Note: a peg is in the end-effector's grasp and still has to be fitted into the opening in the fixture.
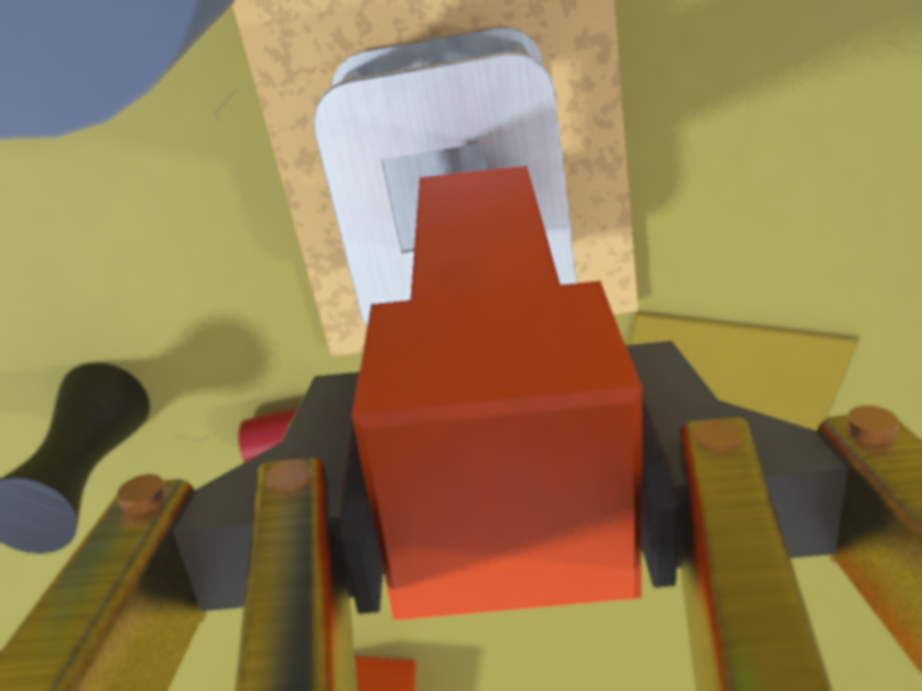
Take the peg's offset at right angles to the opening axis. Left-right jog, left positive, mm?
7.1 mm
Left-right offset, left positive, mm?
-7.1 mm
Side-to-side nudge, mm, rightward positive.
-7.1 mm
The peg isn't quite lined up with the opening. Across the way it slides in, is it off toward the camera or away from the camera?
away
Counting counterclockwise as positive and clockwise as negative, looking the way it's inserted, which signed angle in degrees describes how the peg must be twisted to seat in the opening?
4°
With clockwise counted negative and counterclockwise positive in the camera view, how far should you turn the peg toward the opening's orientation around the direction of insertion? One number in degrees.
+4°
